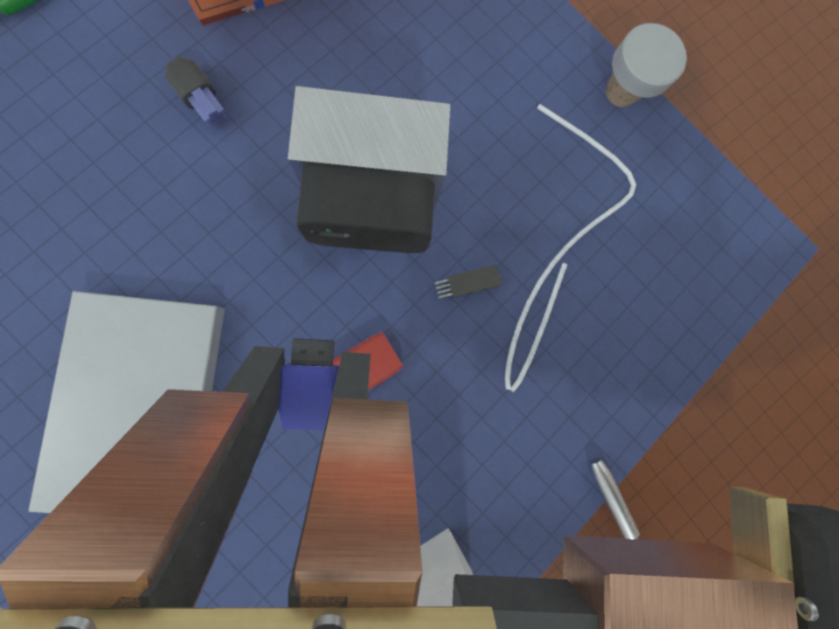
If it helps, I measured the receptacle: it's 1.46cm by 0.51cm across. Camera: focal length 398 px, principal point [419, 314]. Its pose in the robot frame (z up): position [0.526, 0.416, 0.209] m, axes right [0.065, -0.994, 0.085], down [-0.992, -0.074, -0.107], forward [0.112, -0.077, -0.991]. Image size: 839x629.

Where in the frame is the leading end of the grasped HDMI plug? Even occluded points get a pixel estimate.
[314, 339]

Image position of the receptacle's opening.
[330, 234]

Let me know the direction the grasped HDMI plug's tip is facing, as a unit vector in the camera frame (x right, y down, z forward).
[0.06, -1.00, 0.03]

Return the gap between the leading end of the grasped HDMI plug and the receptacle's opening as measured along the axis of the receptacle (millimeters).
42.6 mm

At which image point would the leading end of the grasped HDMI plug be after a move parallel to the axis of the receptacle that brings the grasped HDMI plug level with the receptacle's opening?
[325, 222]

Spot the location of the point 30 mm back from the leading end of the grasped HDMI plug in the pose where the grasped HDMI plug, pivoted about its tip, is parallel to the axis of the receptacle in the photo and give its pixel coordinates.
[305, 426]

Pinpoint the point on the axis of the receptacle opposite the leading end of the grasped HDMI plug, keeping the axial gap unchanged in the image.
[320, 341]

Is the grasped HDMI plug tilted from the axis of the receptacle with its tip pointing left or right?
Left

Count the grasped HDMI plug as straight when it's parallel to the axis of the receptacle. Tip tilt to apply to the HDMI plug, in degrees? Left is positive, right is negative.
-1.6°

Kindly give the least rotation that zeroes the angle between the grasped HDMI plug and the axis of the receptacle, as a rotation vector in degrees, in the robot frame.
[0, 5, -1]

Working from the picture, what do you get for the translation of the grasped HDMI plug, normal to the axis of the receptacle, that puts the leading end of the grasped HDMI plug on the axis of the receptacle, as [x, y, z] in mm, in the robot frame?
[0.0, -0.1, -13.8]

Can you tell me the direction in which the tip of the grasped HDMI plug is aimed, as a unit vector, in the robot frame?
[1.00, 0.01, 0.08]

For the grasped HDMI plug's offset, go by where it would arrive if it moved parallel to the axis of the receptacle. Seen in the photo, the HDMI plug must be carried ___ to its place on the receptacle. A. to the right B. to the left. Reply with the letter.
A

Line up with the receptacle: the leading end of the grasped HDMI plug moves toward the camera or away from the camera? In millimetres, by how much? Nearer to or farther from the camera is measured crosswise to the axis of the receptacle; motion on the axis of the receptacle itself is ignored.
Away, 13.5 mm

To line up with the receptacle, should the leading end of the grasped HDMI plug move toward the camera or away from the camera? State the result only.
Away

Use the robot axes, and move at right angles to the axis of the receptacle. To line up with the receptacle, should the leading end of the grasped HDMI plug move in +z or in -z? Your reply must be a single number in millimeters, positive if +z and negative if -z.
-13.8

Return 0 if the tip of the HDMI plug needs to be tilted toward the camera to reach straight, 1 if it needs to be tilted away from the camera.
1

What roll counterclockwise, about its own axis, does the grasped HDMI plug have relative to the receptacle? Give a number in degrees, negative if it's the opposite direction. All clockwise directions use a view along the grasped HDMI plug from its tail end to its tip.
-2.1

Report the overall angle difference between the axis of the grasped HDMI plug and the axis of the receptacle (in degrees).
4.8°
